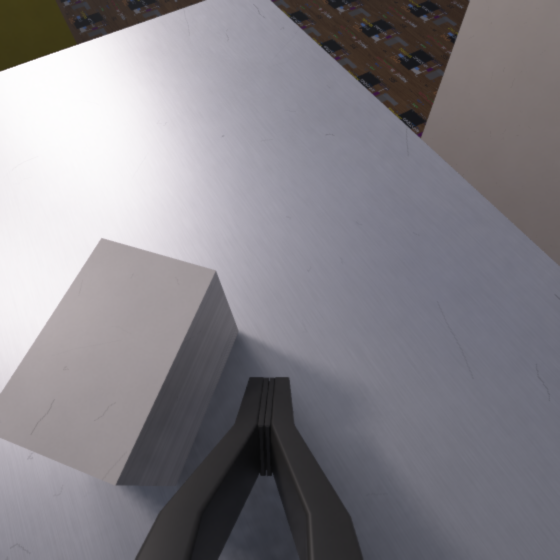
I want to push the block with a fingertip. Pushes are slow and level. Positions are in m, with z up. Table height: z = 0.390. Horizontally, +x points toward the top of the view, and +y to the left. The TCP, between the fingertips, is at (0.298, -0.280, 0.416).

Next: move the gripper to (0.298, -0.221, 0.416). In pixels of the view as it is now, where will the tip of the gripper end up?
(114, 402)

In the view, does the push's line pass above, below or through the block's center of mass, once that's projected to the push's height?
Below it

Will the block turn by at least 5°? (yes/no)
yes

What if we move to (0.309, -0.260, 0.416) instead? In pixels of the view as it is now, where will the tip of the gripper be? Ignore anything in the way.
(219, 372)

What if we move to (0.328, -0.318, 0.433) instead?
(368, 307)
